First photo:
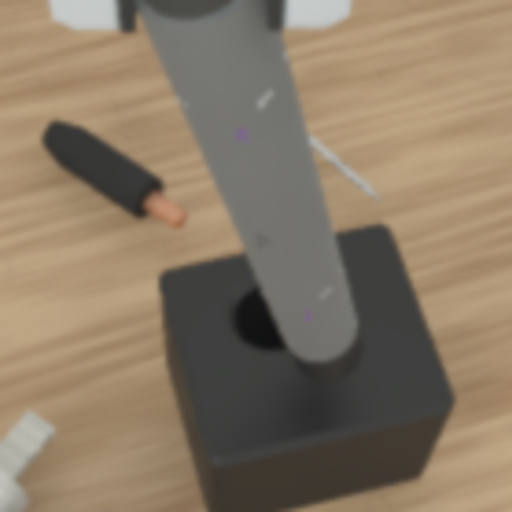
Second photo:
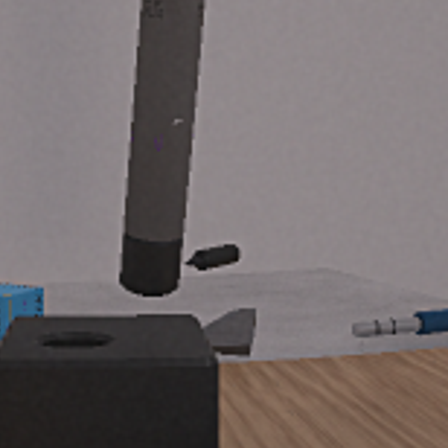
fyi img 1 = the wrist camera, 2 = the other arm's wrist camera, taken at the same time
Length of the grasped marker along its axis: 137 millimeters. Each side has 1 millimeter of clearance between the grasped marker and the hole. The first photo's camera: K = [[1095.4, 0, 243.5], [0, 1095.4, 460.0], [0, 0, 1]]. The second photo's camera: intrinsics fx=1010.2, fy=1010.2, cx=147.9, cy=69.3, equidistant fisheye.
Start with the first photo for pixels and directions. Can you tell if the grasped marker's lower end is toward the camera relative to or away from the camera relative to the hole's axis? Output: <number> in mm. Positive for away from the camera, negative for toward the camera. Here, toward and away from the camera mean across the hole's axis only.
-13.1

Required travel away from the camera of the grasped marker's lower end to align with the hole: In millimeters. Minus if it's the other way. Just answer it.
13.1

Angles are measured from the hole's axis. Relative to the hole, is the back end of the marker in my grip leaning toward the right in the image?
No

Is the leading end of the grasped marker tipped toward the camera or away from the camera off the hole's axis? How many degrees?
away, 10°

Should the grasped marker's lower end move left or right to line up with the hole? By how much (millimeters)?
left, 12.5 mm
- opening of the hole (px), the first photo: [271, 313]
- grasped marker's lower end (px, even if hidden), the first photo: [328, 351]
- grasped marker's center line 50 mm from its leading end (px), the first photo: [289, 240]
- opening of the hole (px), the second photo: [74, 339]
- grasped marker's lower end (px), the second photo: [148, 286]
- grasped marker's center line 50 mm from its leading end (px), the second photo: [167, 72]
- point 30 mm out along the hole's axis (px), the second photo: [72, 206]
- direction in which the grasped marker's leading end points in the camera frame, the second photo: [-0.08, 0.98, 0.18]
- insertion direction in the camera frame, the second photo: [0.01, 1.00, -0.06]
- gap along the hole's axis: 10.9 mm
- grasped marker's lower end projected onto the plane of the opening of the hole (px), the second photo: [149, 333]
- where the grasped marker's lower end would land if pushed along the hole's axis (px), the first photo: [323, 376]

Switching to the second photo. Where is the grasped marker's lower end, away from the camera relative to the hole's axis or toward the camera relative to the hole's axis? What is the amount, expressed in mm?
away, 6.5 mm

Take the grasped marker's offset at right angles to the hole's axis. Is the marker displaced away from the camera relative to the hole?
Yes
